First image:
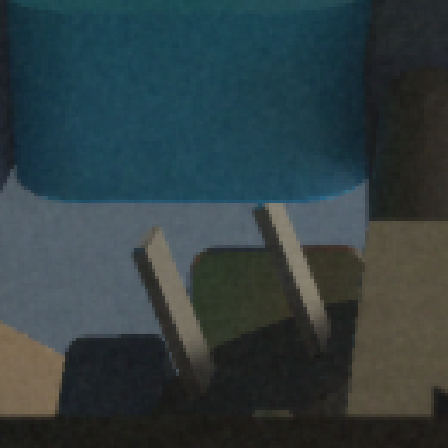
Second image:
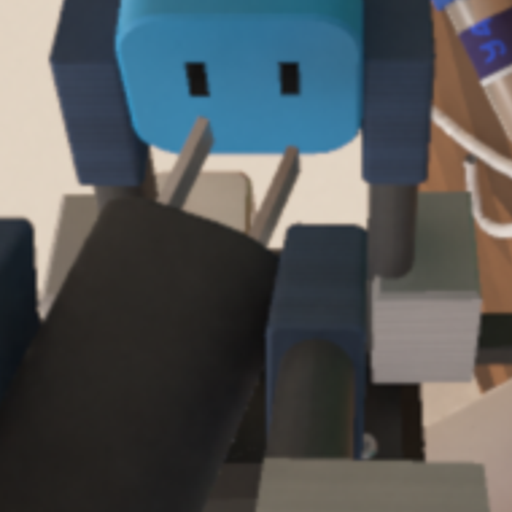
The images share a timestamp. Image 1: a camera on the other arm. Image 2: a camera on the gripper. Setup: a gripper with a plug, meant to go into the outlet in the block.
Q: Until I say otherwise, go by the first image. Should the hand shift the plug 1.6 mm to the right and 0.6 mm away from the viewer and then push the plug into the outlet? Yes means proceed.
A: No. Tilt the plug's back end 19° to the left and 11° away from the viewer, pivoting on its tip. Then make that move, and push it straight in.

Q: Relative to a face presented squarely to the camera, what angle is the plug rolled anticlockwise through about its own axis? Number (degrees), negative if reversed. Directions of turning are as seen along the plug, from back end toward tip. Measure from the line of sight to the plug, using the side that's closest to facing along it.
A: 17

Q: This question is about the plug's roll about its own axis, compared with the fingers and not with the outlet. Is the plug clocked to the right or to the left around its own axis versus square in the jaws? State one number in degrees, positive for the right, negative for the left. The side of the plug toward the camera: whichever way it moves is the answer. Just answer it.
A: -1

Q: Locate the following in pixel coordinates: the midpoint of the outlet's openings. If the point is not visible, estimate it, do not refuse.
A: (217, 119)

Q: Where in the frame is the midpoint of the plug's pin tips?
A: (203, 215)

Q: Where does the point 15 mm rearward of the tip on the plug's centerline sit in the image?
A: (257, 353)

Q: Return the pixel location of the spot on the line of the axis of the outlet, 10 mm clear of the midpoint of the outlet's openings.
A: (220, 213)

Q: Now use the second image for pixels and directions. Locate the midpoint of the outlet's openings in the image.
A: (243, 79)

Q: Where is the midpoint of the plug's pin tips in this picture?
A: (251, 141)

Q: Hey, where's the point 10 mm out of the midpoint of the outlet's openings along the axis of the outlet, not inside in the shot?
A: (239, 138)

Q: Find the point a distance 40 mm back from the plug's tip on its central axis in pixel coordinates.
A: (119, 424)

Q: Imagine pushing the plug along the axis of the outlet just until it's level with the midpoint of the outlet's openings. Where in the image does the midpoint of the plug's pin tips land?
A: (254, 83)

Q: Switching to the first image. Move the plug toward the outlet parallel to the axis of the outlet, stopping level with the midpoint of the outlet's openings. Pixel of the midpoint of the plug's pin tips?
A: (200, 123)
